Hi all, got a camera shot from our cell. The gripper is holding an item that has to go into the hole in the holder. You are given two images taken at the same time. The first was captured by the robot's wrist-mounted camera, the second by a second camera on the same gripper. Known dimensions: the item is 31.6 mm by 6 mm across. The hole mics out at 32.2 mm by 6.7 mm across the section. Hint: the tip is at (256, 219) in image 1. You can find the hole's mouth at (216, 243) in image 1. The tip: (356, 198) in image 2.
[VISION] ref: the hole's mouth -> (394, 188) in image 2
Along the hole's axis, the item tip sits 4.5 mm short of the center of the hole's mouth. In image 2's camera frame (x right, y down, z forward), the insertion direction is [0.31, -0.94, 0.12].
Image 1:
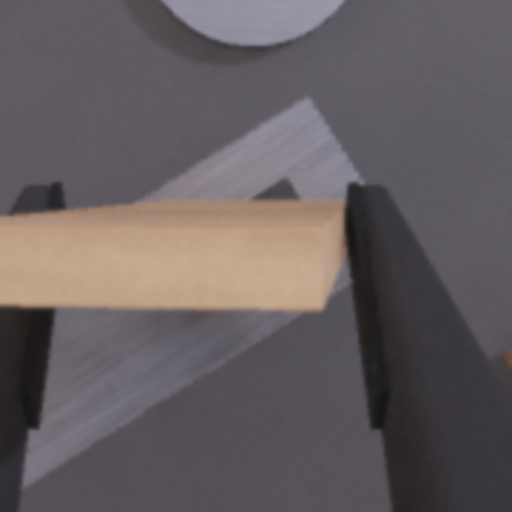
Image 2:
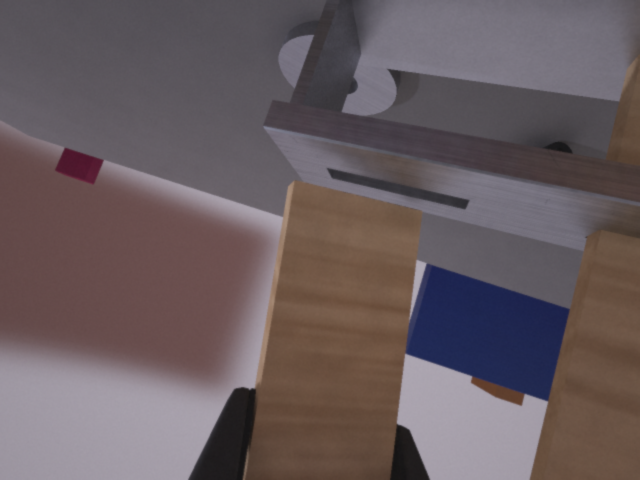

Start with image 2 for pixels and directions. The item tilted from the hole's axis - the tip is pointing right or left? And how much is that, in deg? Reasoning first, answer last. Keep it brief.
Tip at (356, 198)
50 mm back along its center line: (324, 421)
If it were straight, that would be at (287, 413)
The difference has a component of 38.3 px right
At about 4.66 px/mm, that's 38.3 / 4.66 = 8.2 mm
Its tail end leans asin(8.2 / 50) = 9° that way, so its tip points left
Answer: left, 9°
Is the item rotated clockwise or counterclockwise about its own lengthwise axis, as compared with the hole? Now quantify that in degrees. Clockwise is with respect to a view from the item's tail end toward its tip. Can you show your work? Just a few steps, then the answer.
Across its tip, its midline runs from (291, 182) to (415, 212)
Matched to the hole, that would run from (292, 193) to (426, 204)
So it's rolled about 32° clockwise
Answer: clockwise, 32°
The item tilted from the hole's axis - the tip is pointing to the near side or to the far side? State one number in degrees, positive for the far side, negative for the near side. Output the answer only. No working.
-1
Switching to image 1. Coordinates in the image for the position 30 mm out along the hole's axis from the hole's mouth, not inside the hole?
(219, 246)
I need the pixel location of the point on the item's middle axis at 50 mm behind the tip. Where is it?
(209, 234)
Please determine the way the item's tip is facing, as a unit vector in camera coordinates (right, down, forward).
[0.16, -0.01, 0.99]
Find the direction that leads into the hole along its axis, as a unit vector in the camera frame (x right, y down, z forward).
[0.00, 0.03, 1.00]
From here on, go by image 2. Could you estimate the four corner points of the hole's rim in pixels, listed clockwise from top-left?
(326, 167), (469, 200), (465, 209), (332, 178)
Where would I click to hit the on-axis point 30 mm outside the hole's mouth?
(355, 315)
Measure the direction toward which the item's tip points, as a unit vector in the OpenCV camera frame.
[0.15, -0.98, 0.12]
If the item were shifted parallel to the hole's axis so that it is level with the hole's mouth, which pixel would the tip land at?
(362, 180)
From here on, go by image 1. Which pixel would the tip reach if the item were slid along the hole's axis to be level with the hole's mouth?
(255, 219)
